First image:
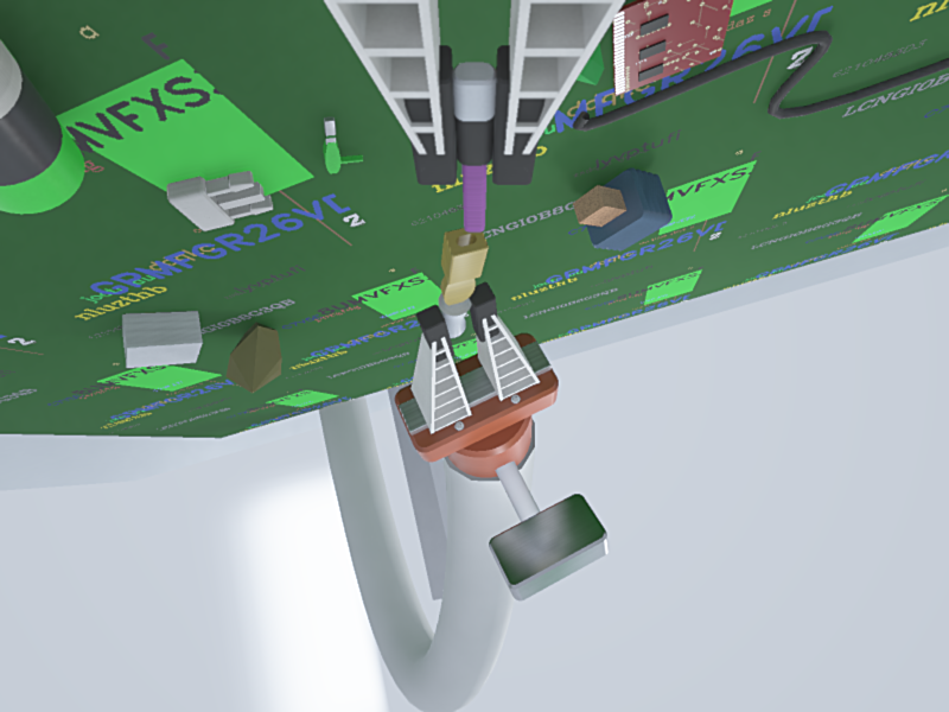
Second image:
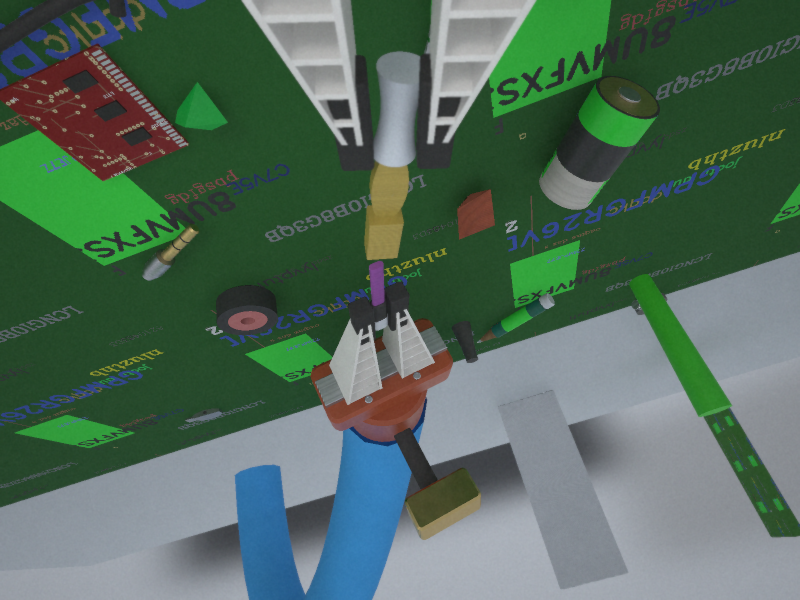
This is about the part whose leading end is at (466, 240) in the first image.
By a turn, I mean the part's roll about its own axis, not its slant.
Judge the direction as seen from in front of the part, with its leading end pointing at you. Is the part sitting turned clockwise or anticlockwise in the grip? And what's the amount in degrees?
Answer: 8 deg clockwise

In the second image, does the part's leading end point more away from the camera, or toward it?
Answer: away
